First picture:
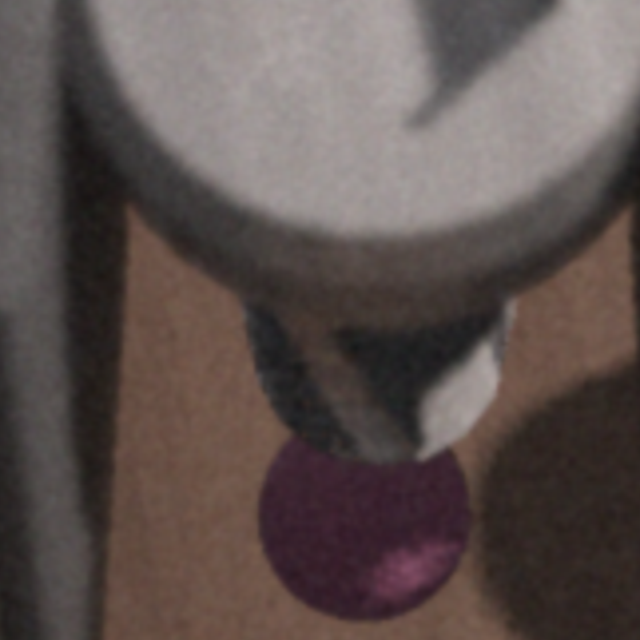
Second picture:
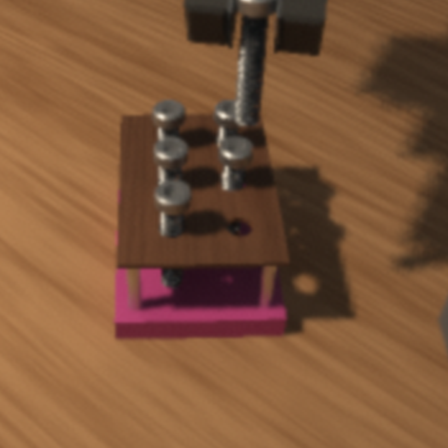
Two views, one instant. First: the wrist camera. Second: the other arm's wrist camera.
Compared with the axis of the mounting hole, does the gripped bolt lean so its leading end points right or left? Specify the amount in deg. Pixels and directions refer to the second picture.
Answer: 0°
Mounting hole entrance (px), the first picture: [364, 512]
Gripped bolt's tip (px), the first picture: [379, 339]
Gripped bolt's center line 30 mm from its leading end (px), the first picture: [379, 125]
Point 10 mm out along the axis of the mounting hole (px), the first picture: [363, 483]
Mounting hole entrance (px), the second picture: [239, 227]
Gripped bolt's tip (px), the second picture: [247, 119]
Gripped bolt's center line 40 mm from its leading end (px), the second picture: [255, 5]
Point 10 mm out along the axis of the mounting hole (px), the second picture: [241, 206]
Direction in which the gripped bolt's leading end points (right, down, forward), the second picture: [0.01, 0.73, 0.69]
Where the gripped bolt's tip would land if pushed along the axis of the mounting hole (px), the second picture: [237, 226]
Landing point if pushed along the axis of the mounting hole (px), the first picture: [379, 511]
